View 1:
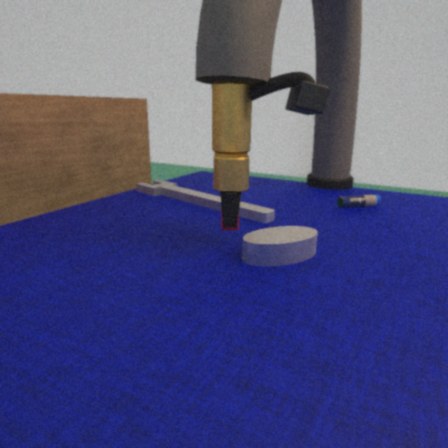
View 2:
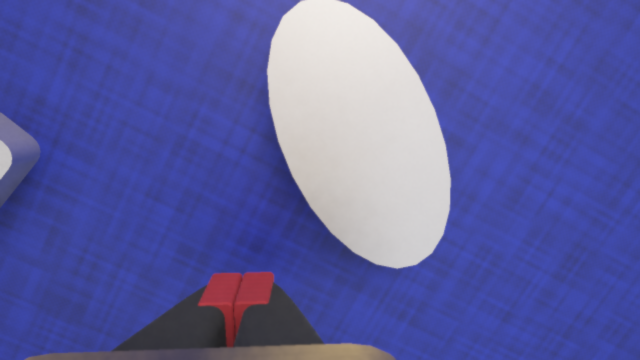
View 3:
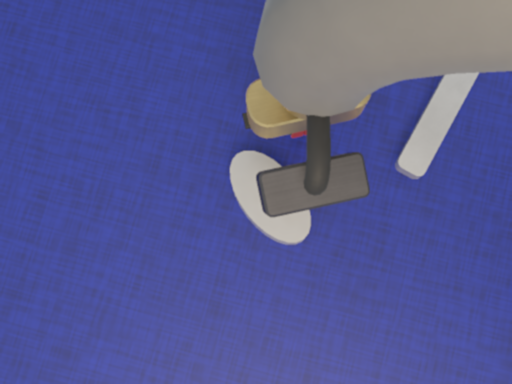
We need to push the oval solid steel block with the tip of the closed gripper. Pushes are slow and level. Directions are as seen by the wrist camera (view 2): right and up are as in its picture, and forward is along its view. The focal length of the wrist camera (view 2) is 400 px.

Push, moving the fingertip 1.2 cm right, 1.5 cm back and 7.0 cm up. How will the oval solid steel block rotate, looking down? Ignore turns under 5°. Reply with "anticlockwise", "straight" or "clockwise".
clockwise

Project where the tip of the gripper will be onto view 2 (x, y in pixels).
(275, 77)

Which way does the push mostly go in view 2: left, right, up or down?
up

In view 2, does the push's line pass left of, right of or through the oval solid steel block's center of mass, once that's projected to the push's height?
Left of it

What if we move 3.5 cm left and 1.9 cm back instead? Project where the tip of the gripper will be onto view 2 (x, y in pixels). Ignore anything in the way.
(107, 318)

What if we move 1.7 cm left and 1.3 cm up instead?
(194, 260)

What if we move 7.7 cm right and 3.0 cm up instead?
(475, 207)
